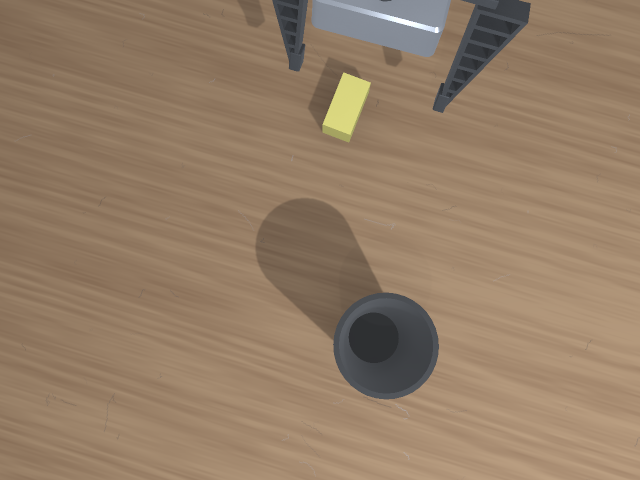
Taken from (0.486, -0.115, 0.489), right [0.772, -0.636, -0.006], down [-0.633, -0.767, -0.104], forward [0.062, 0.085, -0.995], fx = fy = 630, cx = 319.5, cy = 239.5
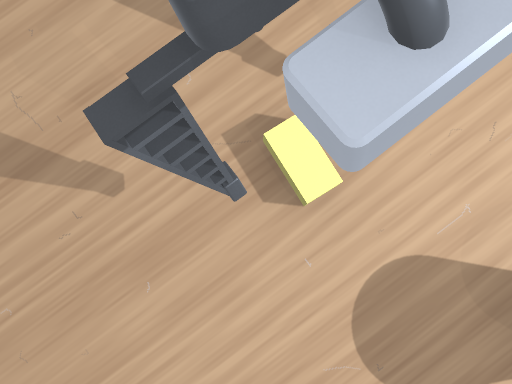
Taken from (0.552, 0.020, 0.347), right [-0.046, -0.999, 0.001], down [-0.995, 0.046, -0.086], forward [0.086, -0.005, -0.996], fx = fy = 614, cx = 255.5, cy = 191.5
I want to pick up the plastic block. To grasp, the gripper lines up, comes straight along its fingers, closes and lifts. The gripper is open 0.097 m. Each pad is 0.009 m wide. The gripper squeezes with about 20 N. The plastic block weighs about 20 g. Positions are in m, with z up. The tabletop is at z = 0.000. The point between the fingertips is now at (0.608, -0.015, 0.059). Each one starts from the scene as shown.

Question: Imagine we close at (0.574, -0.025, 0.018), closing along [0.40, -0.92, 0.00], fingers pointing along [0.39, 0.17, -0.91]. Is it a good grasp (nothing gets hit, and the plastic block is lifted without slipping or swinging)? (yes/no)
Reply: no

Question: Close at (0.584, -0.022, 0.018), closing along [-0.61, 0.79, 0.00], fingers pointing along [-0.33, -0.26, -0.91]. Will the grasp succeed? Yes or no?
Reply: Yes

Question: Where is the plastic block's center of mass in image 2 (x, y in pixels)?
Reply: (301, 160)

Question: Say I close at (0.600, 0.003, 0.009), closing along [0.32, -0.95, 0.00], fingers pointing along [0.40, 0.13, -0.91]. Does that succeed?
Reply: Yes.

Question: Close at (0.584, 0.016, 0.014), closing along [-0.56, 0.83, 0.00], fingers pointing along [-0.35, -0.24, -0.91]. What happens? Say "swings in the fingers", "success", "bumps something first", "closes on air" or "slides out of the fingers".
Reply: success

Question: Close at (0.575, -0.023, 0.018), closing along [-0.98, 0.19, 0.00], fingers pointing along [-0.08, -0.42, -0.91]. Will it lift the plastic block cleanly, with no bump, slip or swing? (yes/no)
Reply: no

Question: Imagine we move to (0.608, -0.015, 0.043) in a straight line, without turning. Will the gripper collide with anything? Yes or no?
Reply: No

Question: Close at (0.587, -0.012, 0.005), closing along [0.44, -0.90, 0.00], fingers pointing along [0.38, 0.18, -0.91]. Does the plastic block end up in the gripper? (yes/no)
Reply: yes

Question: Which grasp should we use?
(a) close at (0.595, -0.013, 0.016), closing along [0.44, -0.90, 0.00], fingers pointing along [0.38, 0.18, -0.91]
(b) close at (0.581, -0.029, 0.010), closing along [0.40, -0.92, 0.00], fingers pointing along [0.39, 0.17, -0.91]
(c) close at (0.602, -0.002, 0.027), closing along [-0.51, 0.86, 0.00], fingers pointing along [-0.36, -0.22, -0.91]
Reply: (a)

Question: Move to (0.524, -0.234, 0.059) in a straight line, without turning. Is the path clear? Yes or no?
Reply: No

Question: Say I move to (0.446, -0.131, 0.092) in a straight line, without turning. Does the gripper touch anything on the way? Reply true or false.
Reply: true

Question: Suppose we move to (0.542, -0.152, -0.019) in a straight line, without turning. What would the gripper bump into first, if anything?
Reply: The table

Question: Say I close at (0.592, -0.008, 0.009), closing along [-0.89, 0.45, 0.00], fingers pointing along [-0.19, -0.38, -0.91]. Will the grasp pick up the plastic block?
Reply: Yes
